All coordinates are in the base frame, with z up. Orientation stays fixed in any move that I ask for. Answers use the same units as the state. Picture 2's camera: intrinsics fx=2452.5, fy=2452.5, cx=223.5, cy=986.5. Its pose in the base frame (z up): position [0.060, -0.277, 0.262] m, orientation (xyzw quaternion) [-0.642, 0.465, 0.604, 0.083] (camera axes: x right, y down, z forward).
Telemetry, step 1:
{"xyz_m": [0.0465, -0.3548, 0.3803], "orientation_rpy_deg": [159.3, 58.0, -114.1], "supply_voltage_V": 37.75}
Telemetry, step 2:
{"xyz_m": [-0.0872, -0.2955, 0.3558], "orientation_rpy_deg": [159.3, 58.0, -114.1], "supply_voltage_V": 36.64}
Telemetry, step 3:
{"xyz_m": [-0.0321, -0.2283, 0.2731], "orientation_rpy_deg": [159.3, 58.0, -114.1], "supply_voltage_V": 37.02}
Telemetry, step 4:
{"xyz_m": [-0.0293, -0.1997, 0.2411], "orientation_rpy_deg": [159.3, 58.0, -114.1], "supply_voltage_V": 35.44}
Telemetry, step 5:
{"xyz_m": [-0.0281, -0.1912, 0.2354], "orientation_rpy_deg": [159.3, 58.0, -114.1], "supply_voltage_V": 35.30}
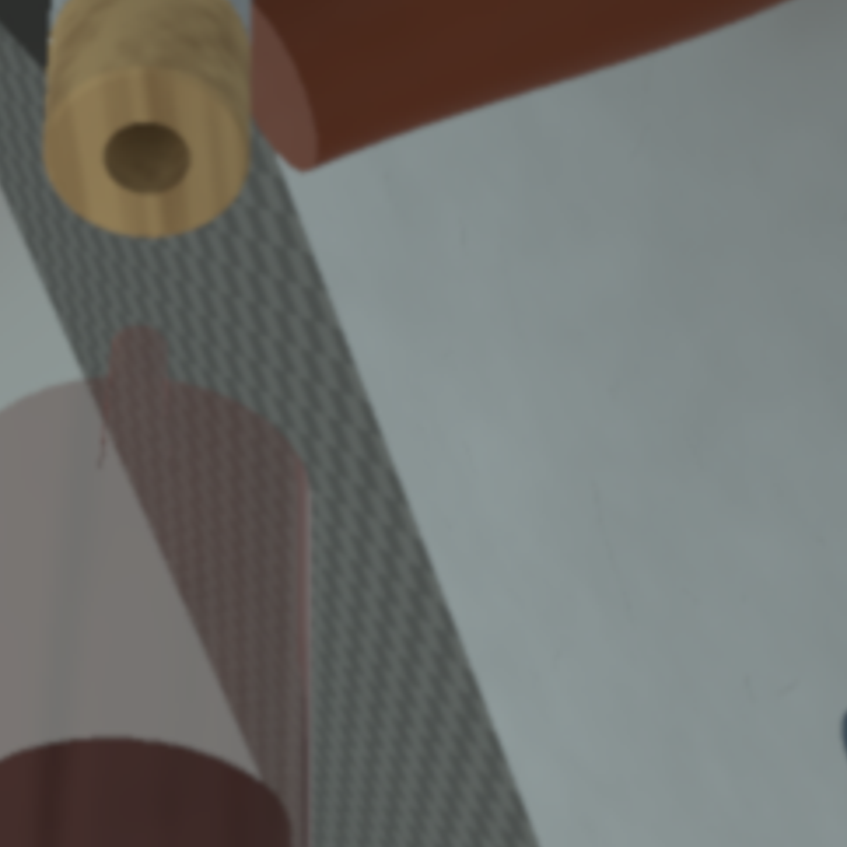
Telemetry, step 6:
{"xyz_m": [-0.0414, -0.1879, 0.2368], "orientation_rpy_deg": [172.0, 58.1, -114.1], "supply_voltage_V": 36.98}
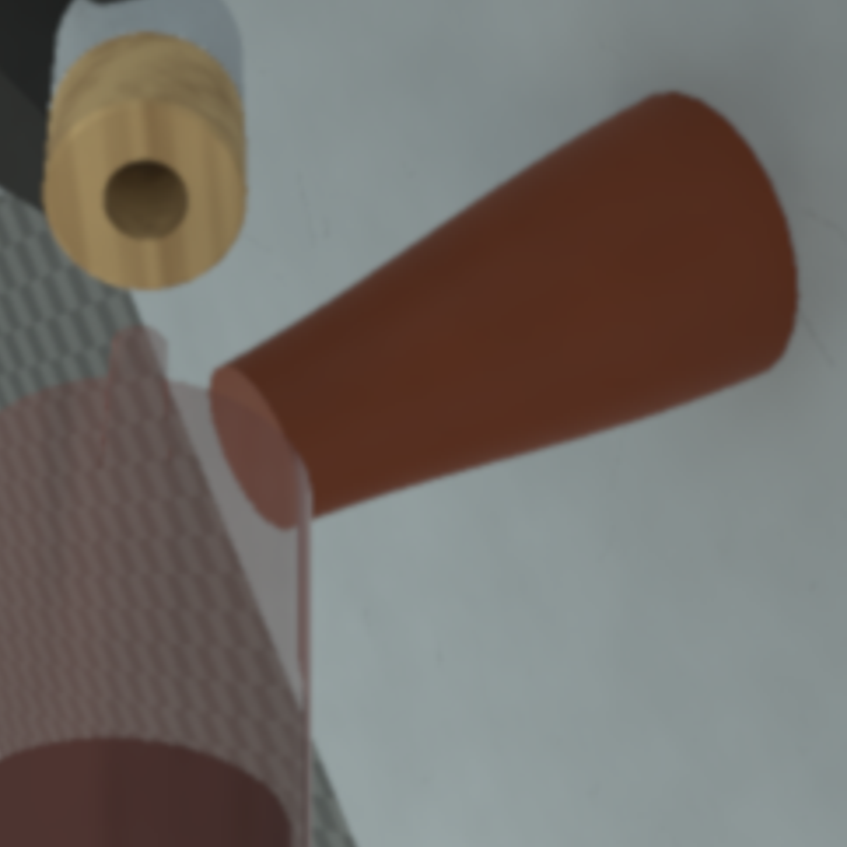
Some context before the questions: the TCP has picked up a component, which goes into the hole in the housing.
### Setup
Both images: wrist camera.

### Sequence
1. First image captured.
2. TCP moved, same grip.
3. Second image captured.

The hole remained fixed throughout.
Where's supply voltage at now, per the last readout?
36.98 V
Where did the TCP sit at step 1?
[0.0465, -0.3548, 0.3803]
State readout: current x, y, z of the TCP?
[-0.0414, -0.1879, 0.2368]
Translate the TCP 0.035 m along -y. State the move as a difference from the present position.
[0.0000, -0.0350, 0.0000]
